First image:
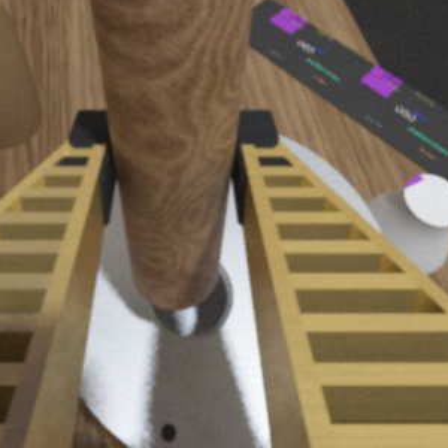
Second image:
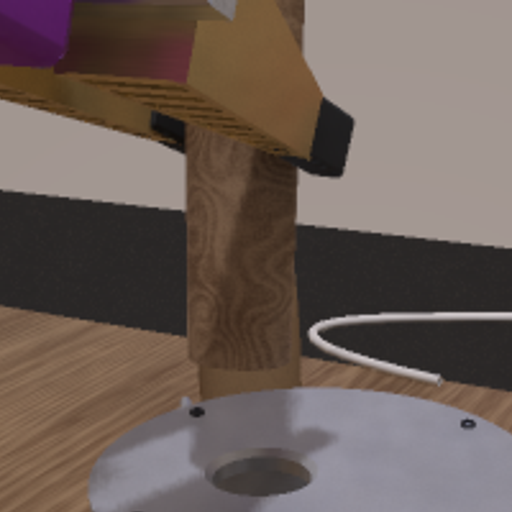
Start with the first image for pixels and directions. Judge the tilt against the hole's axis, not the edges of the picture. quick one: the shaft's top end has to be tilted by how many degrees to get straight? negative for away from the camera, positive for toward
+6°

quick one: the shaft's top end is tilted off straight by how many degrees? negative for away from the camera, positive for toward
-6°

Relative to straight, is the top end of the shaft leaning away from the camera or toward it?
It leans 6 degrees away from the camera.

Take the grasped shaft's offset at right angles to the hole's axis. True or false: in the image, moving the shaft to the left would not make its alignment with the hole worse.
False

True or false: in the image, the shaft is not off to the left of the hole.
False

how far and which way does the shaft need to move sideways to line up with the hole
4.9 mm right

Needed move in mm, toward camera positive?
-1.4 mm
